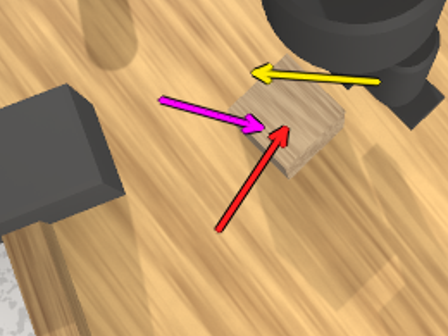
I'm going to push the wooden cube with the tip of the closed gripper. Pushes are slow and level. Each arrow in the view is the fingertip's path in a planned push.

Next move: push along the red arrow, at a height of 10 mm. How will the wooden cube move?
It slides along with almost no turn.
